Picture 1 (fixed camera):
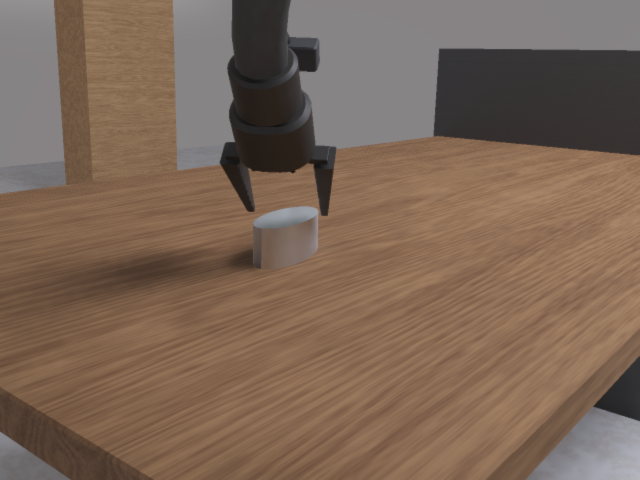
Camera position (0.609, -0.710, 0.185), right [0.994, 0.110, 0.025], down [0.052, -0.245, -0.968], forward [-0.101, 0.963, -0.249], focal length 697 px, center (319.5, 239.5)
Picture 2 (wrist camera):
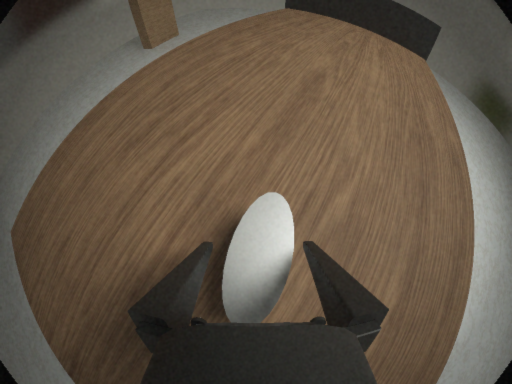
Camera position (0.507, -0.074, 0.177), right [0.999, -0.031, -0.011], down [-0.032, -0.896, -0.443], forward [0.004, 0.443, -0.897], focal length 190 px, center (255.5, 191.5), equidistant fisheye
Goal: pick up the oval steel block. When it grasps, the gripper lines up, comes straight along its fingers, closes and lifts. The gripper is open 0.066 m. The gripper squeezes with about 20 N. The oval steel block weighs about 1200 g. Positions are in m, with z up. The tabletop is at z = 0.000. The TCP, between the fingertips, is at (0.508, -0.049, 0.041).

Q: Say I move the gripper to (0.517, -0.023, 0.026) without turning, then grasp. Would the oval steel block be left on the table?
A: Yes.

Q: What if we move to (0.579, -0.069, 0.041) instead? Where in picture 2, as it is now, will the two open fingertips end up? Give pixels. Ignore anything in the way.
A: (312, 266) and (385, 256)

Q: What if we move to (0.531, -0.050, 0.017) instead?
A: (245, 250) and (321, 247)
